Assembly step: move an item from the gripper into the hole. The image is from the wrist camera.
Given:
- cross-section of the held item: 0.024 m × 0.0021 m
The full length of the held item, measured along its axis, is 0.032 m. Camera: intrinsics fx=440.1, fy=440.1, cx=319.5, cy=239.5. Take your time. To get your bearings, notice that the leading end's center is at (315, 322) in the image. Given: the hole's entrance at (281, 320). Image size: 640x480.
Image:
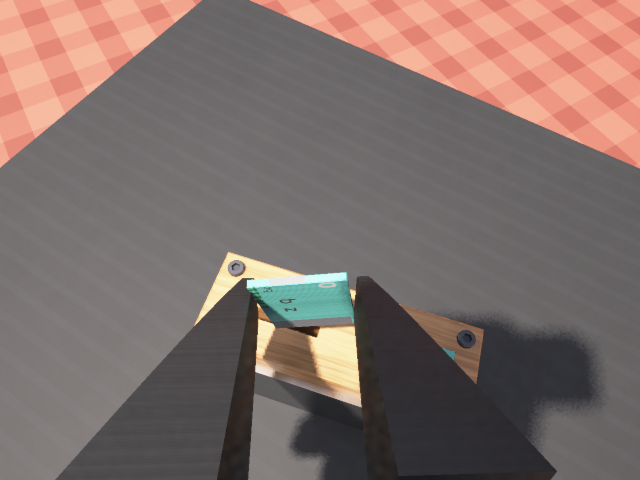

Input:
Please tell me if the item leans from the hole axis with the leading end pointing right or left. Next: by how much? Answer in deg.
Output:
9 degrees right
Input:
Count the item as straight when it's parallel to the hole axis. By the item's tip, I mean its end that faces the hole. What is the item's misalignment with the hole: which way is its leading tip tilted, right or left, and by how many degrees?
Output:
Right, 9 degrees
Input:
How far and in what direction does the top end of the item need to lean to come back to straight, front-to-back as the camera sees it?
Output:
2° toward the camera
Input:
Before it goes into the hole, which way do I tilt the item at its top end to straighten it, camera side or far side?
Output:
Camera side
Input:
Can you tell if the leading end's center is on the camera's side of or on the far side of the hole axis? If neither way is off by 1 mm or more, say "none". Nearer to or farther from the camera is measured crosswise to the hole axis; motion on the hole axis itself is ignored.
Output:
camera's side
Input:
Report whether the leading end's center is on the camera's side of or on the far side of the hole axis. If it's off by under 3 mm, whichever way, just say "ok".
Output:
camera's side
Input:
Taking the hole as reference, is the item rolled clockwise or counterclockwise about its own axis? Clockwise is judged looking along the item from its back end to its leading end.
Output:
counterclockwise
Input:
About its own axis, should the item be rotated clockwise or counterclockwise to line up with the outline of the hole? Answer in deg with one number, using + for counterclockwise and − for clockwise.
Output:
-19
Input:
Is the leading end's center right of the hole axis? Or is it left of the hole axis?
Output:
right
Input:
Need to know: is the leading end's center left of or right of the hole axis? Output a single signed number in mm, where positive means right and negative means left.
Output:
+11
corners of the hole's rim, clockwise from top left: (247, 303), (320, 326), (316, 337), (242, 313)
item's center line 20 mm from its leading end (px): (304, 298)
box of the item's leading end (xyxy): [276, 316, 355, 328]
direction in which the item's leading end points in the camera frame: [0.13, 0.48, 0.87]
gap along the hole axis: 12 mm
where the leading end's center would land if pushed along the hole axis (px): (314, 333)
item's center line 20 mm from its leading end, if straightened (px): (316, 299)
